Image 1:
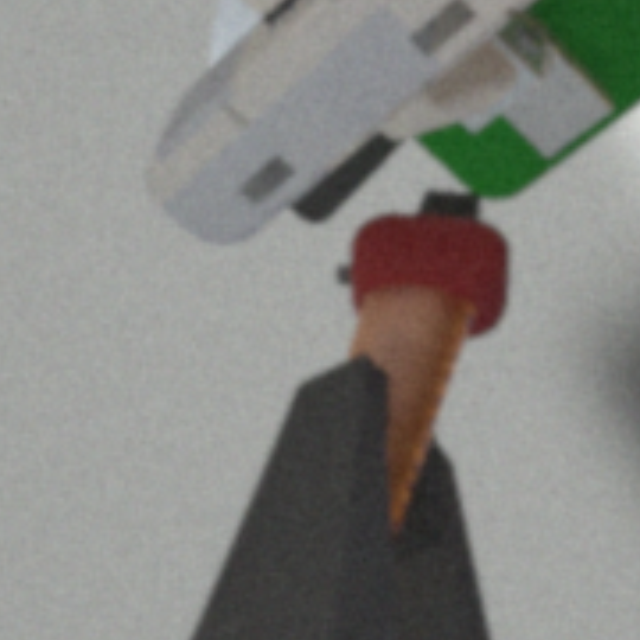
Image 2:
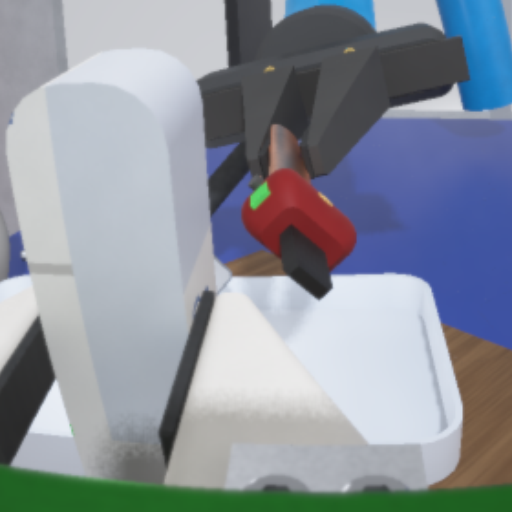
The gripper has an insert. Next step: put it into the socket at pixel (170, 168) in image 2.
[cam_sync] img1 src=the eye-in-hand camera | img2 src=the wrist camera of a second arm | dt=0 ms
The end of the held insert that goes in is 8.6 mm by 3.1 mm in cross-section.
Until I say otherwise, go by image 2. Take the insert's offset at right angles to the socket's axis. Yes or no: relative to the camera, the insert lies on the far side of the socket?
Yes
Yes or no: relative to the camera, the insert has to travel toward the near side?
Yes
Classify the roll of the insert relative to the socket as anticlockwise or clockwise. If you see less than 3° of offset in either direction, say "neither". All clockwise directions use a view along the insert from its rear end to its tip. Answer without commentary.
clockwise
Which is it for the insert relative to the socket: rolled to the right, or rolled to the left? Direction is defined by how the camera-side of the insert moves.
left
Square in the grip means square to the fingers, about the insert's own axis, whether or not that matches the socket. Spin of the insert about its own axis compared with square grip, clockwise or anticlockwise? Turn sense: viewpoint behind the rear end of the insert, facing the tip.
clockwise
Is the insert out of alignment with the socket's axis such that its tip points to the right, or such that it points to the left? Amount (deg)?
6° right
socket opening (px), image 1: (266, 180)
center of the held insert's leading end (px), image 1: (454, 198)
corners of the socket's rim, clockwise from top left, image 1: (236, 189), (276, 154), (296, 171), (255, 206)
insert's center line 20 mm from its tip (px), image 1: (432, 268)
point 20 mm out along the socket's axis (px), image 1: (238, 257)
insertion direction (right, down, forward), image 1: [0.09, -0.62, 0.78]
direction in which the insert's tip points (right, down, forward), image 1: [0.17, -0.55, 0.82]
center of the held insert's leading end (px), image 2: (309, 283)
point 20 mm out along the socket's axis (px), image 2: (196, 128)
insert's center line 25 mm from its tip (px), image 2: (298, 217)
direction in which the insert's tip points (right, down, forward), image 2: [0.11, 0.35, -0.93]
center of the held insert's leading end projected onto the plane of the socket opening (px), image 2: (308, 292)
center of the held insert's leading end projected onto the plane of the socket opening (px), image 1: (456, 189)
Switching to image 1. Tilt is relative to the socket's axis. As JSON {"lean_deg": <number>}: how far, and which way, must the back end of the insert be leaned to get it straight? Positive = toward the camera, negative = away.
{"lean_deg": -3}
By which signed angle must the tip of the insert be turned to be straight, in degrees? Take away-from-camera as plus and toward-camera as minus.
-3°
